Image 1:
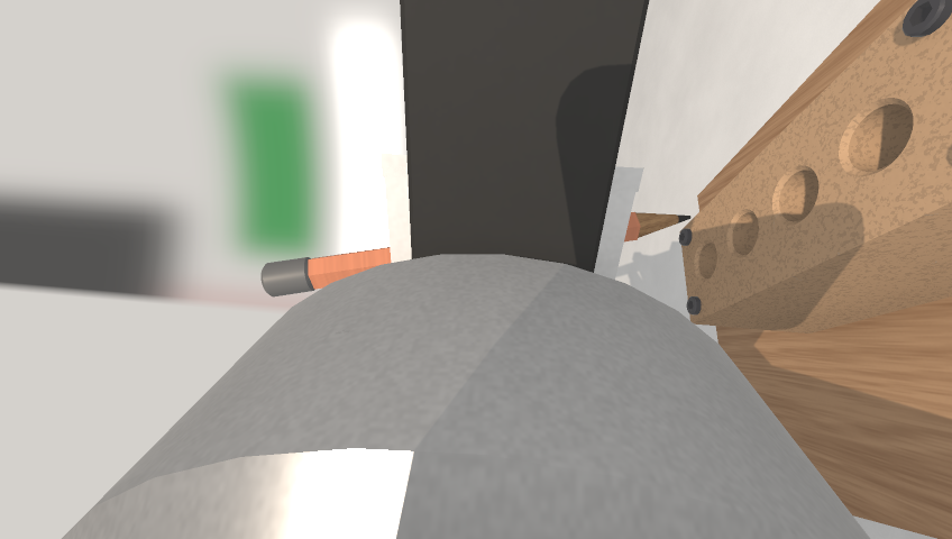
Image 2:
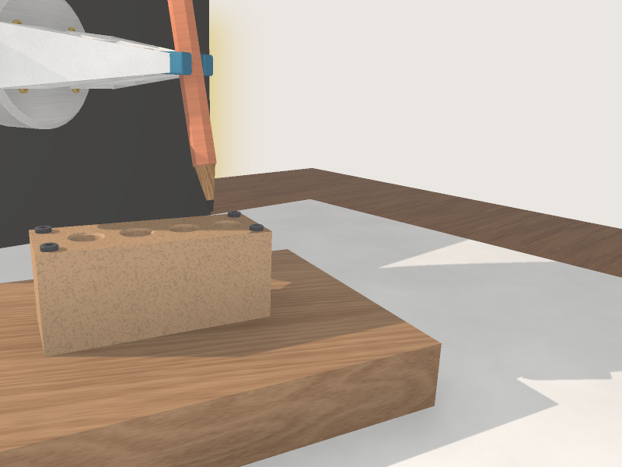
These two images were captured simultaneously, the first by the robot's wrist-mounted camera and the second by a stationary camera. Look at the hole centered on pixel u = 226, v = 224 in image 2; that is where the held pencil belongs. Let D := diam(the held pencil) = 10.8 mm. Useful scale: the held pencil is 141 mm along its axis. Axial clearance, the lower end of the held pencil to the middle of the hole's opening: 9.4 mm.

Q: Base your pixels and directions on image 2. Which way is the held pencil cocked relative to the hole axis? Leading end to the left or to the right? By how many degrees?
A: Right, 8°

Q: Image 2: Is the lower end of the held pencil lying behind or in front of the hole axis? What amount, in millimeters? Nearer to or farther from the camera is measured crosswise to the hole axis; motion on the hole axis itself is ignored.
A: In front, 14 mm

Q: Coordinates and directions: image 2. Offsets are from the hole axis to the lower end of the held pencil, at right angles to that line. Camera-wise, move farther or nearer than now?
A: Farther

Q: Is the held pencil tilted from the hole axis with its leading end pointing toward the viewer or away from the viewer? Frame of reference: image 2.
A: Toward

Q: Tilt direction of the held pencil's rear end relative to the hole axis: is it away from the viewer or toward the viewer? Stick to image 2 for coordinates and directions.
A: Away

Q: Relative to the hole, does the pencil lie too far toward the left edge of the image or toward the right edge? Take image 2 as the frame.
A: It lies too far toward the left edge.

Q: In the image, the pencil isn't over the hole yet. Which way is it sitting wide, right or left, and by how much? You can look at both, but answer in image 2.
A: Left, 7 mm
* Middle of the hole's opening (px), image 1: (705, 260)
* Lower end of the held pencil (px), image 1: (690, 217)
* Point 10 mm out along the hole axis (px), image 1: (676, 258)
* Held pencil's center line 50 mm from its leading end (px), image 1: (550, 238)
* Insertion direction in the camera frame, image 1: [0.99, 0.08, -0.07]
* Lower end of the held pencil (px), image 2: (211, 211)
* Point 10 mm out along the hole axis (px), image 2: (226, 203)
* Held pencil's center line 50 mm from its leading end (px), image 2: (195, 100)
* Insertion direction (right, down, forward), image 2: [-0.04, 0.96, 0.27]
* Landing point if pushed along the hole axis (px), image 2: (212, 231)
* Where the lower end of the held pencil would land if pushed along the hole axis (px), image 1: (718, 219)
